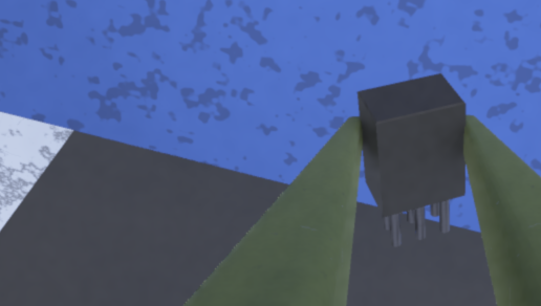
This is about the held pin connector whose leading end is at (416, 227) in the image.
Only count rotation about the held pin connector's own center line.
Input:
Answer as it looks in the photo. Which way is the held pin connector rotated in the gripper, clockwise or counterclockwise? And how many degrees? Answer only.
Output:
18.6 degrees counterclockwise
